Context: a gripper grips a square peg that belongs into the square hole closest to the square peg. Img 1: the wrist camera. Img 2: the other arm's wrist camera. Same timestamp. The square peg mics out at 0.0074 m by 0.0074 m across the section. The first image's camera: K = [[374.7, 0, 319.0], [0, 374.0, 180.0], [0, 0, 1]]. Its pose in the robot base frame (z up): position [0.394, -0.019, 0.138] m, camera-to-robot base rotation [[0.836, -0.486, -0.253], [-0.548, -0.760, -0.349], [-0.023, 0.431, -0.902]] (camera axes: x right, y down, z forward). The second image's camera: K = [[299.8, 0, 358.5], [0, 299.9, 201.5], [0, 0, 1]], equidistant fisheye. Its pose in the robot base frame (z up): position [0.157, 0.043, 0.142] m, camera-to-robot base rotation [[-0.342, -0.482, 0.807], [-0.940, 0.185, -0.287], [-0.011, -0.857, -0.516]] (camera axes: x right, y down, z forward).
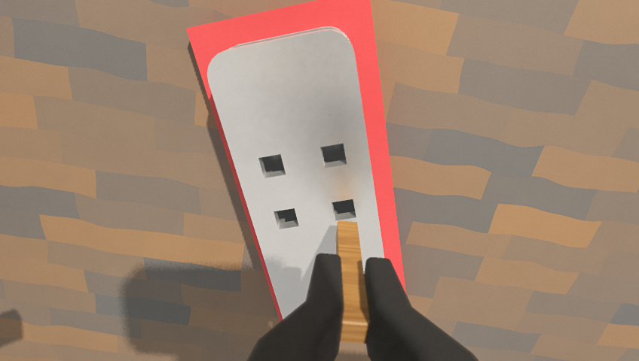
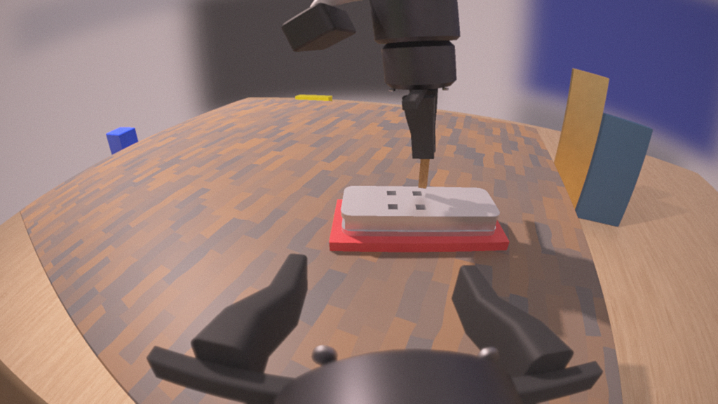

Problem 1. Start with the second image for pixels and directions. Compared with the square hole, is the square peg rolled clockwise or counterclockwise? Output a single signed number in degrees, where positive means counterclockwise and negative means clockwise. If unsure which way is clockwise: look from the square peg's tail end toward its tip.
-15

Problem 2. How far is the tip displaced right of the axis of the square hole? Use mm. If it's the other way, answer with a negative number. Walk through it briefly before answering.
Tip at (422, 186), square hole at (417, 193)
Gap along the axis ≈ 6.9 mm
Pushed straight in, it lands at (421, 193)
Its miss has a component of 4.7 px right
Scale that way ≈ 1.1 px/mm
Offset = 4.7 / 1.1 = 4.3 mm
Final answer: 4.3

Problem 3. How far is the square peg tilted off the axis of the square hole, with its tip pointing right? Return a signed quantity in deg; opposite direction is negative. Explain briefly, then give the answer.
Tip at (422, 186)
20 mm back along its center line: (424, 166)
If it were straight, that would be at (424, 166)
The difference has a component of 0.0 px left
At about 1.15 px/mm, that's 0.0 / 1.15 = 0.0 mm
Its tail end leans asin(0.0 / 20) = 0° that way
Final answer: 0
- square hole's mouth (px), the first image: (343, 210)
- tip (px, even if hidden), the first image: (346, 228)
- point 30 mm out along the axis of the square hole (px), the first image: (347, 256)
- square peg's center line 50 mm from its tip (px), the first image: (354, 332)
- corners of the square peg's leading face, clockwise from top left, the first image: (338, 221), (355, 222), (353, 236), (337, 235)
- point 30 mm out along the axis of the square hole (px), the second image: (419, 162)
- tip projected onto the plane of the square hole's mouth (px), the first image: (345, 219)
